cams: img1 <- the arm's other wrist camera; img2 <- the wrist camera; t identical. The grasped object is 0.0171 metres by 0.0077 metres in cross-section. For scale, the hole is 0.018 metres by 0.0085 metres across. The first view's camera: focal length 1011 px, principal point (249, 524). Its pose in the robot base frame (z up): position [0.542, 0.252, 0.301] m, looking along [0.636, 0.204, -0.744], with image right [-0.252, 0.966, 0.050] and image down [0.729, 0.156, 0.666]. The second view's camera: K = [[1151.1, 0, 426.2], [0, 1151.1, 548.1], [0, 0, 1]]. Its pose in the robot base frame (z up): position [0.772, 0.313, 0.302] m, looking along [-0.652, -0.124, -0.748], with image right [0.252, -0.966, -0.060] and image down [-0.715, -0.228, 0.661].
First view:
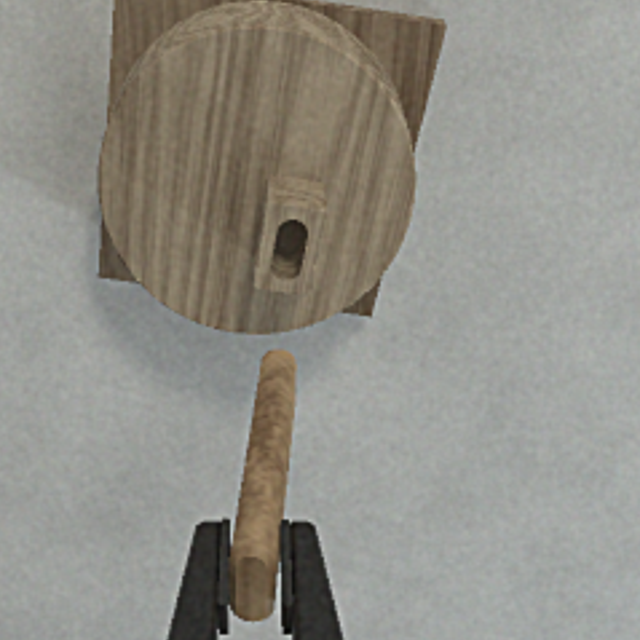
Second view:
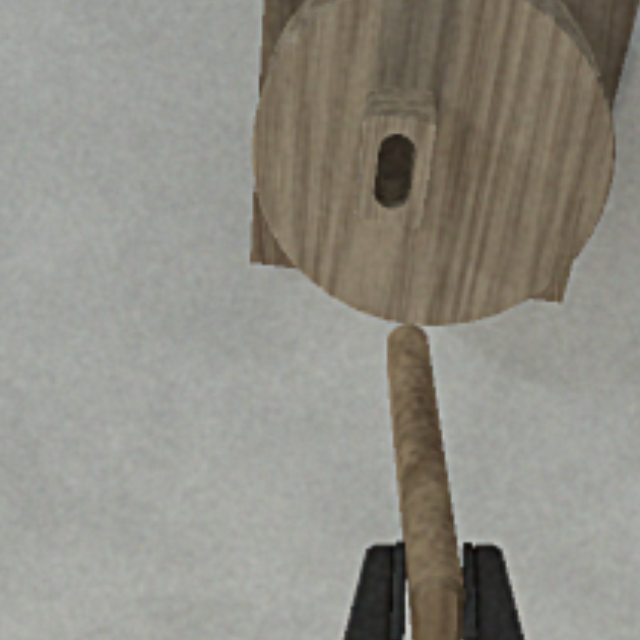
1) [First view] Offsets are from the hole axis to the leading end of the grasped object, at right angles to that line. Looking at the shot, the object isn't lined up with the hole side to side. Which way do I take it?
Right
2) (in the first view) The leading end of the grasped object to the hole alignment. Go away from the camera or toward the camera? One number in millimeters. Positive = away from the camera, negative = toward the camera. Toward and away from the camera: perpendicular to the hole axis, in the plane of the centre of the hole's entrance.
+4.7
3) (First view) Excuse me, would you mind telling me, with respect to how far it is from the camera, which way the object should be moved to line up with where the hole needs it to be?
Farther from the camera
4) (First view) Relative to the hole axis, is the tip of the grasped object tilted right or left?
Right
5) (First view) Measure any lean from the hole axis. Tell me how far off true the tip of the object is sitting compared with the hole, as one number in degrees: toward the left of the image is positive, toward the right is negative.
-4.0°
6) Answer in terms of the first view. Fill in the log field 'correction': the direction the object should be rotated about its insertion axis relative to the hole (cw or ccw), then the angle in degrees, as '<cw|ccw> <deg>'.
cw 8.7
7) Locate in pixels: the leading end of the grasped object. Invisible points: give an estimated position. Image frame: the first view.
(278, 381)
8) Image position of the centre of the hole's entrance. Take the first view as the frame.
(289, 250)
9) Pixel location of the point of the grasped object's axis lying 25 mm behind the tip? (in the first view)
(270, 447)
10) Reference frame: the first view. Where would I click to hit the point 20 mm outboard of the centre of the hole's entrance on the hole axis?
(290, 286)
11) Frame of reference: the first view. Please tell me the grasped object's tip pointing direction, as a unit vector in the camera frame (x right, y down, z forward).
[0.09, -0.63, 0.77]
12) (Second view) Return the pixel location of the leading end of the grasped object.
(407, 359)
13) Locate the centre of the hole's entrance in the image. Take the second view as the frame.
(394, 172)
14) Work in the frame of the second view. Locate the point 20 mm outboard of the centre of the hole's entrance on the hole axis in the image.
(393, 211)
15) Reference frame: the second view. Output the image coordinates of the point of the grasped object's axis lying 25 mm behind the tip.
(417, 443)
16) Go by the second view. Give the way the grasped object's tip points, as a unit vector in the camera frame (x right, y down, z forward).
[-0.08, -0.69, 0.72]
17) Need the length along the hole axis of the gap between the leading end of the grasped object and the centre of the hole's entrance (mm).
71.6 mm
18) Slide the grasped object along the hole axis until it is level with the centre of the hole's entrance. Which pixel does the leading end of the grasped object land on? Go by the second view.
(408, 191)
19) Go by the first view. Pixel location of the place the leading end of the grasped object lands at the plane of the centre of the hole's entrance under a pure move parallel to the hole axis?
(278, 234)
